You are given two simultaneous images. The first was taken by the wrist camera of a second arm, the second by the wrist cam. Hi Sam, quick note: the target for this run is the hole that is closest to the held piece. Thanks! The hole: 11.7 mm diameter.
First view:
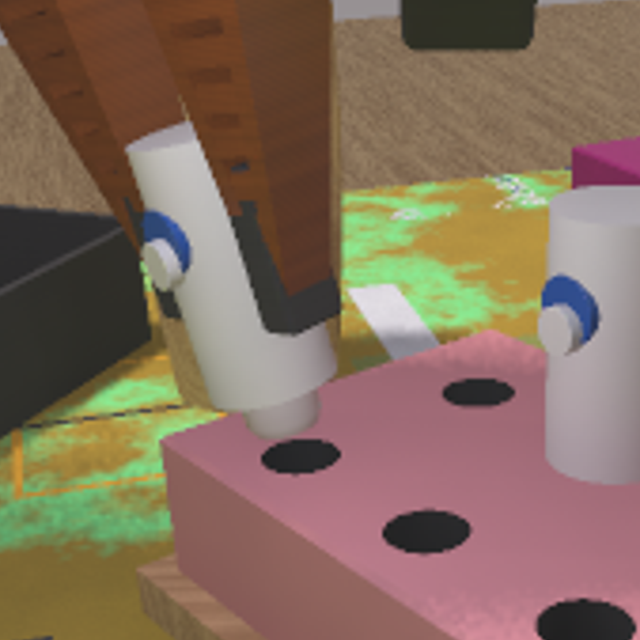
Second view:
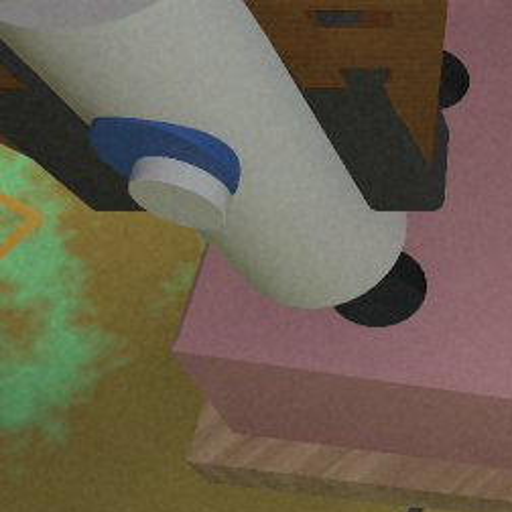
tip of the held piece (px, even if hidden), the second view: x=343, y=260
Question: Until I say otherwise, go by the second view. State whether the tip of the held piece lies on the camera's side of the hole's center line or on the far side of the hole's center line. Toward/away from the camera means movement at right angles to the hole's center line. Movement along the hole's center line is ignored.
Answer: far side
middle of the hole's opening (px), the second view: x=377, y=285
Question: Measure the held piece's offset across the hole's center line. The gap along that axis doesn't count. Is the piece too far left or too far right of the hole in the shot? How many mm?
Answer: Left, 3.0 mm
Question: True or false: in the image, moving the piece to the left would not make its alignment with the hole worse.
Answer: False
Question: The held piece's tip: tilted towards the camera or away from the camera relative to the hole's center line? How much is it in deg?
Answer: away, 3°
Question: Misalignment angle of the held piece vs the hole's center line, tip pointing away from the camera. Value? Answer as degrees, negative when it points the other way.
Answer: +3
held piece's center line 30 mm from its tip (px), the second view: x=200, y=67
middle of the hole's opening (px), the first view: x=300, y=456
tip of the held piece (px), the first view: x=287, y=425
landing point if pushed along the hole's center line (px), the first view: x=289, y=448
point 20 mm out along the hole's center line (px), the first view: x=289, y=327
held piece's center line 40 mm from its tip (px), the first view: x=202, y=156
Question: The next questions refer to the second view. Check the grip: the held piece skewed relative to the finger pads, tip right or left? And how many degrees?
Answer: 0°
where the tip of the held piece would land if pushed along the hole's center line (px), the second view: x=349, y=279
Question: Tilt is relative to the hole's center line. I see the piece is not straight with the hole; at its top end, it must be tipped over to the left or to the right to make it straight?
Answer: It must be tipped to the right.
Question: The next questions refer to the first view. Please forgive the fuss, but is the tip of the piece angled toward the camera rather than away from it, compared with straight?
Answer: Yes
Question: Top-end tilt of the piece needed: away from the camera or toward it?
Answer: The top end needs tilting 4° toward the camera.
